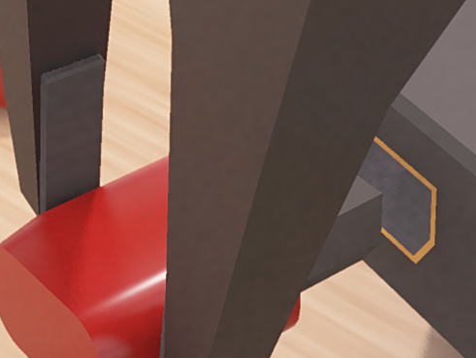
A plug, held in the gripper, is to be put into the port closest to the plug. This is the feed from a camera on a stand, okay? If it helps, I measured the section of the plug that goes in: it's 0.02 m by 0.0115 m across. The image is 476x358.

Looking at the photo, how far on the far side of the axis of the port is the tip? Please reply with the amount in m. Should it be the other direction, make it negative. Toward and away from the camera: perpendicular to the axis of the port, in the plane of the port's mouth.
-0.0045
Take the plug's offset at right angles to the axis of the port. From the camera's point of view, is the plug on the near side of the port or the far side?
The near side.
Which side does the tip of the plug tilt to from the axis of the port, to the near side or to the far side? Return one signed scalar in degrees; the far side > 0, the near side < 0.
5
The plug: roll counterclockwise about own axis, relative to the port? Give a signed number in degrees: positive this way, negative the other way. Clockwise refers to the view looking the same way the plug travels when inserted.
0
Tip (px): (326, 191)
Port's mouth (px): (379, 185)
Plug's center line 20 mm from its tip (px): (189, 259)
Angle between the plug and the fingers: 87°
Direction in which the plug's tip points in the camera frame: [0.80, -0.35, 0.49]
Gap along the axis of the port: 0.0091 m
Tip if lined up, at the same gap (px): (317, 212)
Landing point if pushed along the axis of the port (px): (389, 164)
